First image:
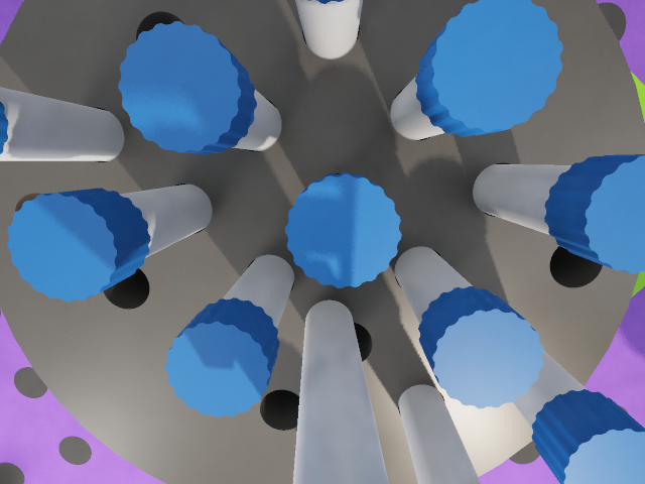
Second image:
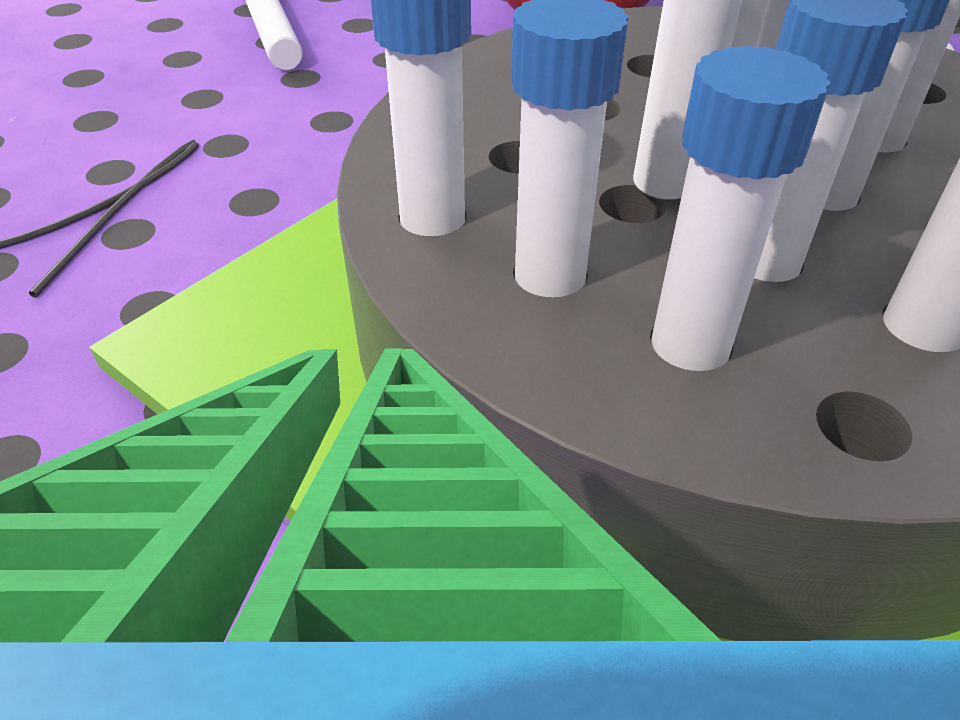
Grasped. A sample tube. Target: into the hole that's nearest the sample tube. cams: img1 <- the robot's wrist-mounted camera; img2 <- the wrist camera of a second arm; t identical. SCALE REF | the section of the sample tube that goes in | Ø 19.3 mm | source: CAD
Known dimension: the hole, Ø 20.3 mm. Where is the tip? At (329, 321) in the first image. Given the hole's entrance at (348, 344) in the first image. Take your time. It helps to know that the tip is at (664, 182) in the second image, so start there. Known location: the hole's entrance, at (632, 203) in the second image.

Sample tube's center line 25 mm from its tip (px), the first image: (331, 351)
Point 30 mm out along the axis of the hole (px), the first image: (350, 386)
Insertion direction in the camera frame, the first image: [0.04, -0.21, 0.98]
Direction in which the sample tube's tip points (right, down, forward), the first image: [-0.01, -0.21, 0.98]
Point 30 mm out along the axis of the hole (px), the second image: (647, 110)
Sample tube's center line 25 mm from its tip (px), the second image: (679, 109)
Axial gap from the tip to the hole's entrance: 1.9 mm
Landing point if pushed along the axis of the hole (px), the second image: (663, 188)
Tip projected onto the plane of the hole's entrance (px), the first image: (329, 319)

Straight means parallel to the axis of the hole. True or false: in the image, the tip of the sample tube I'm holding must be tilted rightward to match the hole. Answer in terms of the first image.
True

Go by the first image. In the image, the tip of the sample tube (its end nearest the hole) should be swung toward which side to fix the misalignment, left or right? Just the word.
right

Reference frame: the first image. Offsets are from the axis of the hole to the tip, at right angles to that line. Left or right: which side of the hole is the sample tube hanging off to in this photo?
left

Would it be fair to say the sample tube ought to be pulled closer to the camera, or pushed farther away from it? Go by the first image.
pushed

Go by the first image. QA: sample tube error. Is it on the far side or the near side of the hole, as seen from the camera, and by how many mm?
Near side, 11.1 mm
